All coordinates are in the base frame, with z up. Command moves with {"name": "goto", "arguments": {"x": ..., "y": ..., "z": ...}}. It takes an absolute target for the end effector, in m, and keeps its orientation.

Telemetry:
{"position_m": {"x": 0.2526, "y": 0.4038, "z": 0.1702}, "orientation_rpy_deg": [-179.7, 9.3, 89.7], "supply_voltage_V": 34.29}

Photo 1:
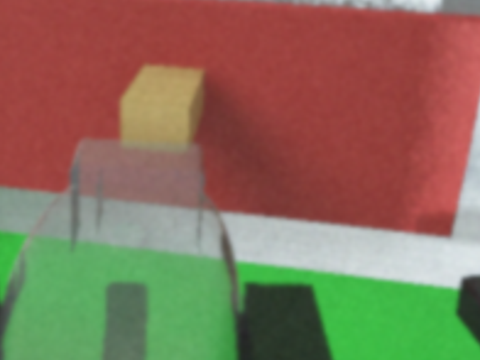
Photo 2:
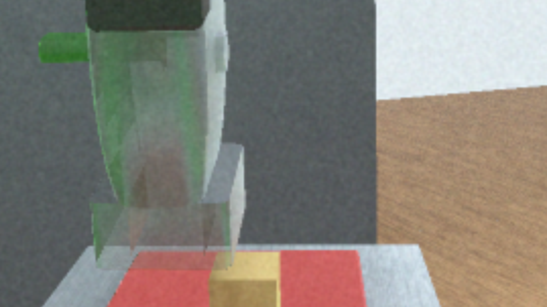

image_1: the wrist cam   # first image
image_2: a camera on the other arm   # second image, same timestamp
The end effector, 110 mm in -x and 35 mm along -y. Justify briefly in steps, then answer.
Now at {"x": 0.2526, "y": 0.4038, "z": 0.1702}
Move by {"x": -0.1100, "y": -0.0350, "z": 0.0000}
x: 0.2526 - 0.1100 = 0.1426
y: 0.4038 - 0.0350 = 0.3688
z: 0.1702 + 0.0000 = 0.1702
=> {"name": "goto", "arguments": {"x": 0.1426, "y": 0.3688, "z": 0.1702}}

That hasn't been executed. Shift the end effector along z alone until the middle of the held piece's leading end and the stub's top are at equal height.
{"name": "goto", "arguments": {"x": 0.2526, "y": 0.4038, "z": 0.1664}}
